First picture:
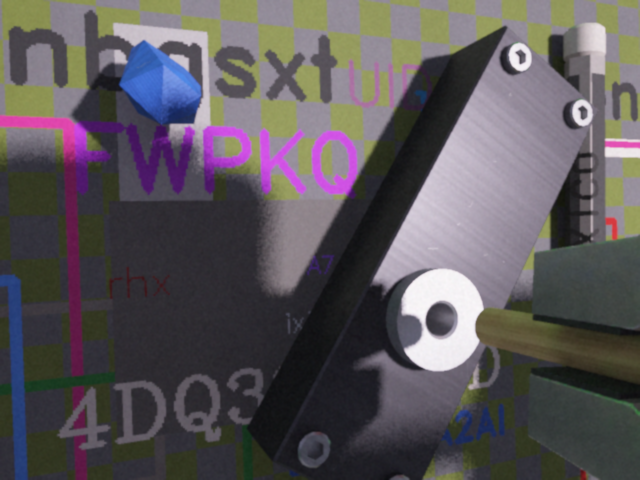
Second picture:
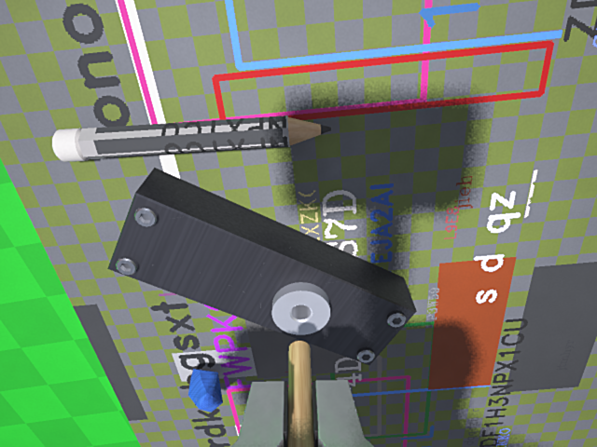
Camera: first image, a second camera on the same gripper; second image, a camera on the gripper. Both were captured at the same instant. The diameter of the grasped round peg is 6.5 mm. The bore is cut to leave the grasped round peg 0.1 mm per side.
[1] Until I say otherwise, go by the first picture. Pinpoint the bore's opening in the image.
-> (441, 319)
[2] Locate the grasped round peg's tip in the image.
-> (487, 325)
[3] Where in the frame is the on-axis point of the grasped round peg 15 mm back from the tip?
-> (551, 339)
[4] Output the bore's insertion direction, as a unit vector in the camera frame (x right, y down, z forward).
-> [-0.36, 0.01, 0.93]
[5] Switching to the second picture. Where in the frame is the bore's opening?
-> (301, 313)
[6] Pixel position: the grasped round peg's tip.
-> (299, 346)
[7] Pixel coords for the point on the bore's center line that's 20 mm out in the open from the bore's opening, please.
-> (302, 359)
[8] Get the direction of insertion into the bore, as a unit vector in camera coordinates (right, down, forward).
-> [-0.02, -0.50, 0.87]
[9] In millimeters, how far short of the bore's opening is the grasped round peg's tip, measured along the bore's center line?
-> 14 mm
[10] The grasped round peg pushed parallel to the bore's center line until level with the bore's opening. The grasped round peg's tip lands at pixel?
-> (298, 314)
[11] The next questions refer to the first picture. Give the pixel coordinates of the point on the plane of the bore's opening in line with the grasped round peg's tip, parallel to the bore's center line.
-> (440, 315)
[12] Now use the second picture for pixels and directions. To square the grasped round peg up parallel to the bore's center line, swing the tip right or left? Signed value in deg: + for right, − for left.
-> -0.1
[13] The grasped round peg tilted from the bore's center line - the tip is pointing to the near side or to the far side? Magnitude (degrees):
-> 0.0 degrees
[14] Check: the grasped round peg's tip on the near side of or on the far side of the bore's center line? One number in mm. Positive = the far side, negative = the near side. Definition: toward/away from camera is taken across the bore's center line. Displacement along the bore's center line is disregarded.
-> 0
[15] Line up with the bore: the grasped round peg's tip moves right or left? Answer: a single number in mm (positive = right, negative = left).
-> +1
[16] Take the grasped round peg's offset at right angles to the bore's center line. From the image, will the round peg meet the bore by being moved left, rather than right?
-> No
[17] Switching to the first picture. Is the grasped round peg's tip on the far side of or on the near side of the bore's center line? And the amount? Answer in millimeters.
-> 1 mm to the near side
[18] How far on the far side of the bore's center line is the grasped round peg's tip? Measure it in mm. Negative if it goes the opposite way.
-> -1
